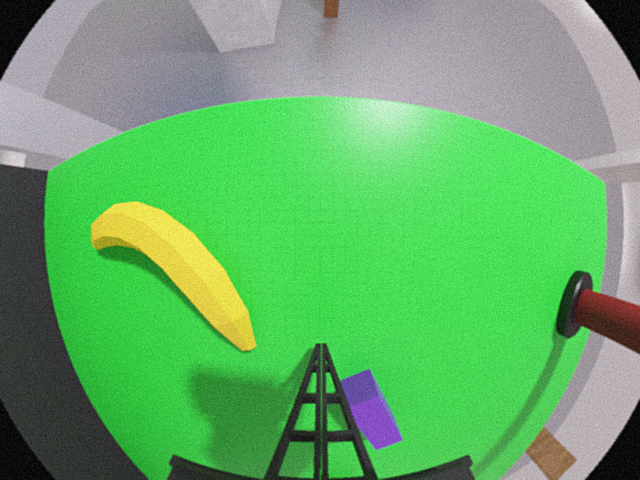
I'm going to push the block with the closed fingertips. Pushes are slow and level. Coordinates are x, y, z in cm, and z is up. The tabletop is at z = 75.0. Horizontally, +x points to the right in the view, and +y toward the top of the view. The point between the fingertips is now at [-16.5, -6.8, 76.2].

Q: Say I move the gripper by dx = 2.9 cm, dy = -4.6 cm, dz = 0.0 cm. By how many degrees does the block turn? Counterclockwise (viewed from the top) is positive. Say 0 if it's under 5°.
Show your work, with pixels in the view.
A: The push goes from [321, 345] to [359, 393].
In the view, it goes mostly down.
The center of mass is at [373, 412].
The push's line passes through the center of mass.
Pushing down, through the center of mass, slides it with almost no turn.
Answer: 0
